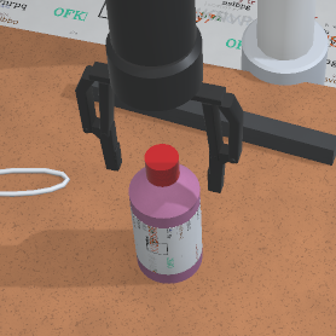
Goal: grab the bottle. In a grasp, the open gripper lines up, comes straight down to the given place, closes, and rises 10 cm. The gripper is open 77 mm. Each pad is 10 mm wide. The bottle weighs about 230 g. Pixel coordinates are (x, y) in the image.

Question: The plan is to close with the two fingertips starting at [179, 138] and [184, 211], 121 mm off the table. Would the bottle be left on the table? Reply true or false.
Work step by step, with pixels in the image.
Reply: Way in: clear.
The fingers overlap it by 21 mm from their tips.
They meet a corner or a slope.
That's too steep for friction to hold.
Answer: true
